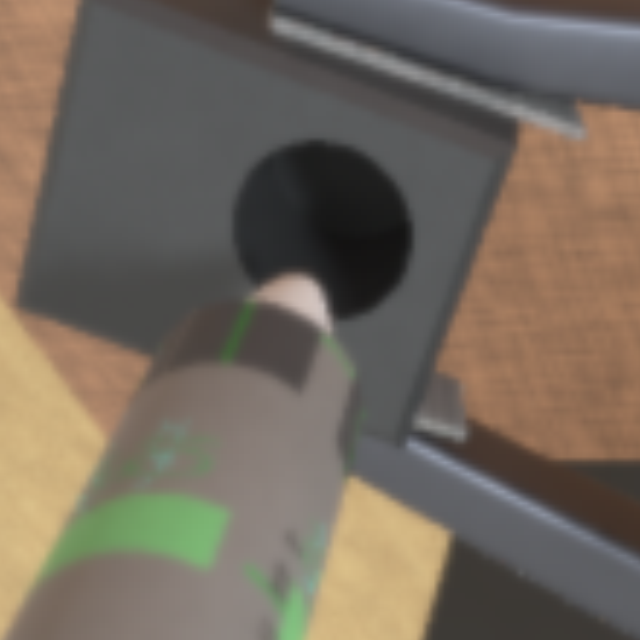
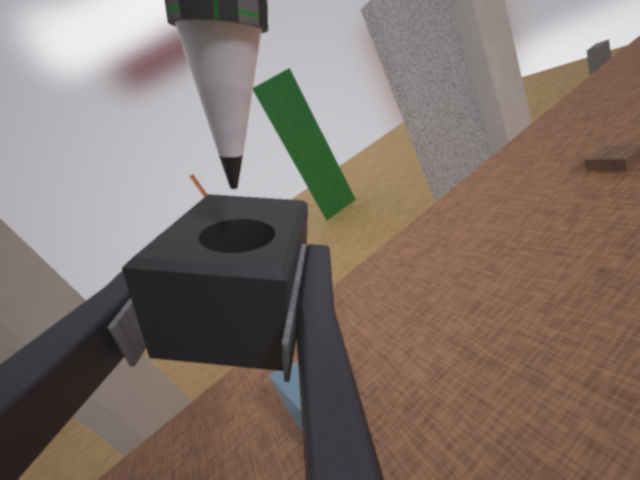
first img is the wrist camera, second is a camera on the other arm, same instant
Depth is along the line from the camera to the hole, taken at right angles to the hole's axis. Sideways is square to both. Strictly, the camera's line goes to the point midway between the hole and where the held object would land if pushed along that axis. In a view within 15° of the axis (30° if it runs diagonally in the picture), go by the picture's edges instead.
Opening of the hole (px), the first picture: (322, 233)
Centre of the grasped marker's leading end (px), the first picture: (306, 274)
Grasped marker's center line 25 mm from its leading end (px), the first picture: (265, 380)
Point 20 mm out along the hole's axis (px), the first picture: (293, 307)
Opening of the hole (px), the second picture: (237, 234)
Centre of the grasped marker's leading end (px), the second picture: (233, 188)
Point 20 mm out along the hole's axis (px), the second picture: (230, 149)
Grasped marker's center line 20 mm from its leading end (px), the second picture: (225, 88)
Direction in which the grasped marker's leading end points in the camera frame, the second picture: [-0.04, 0.89, 0.46]
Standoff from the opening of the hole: 11.5 mm
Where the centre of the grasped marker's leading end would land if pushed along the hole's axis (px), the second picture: (237, 234)
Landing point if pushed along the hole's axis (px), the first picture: (322, 233)
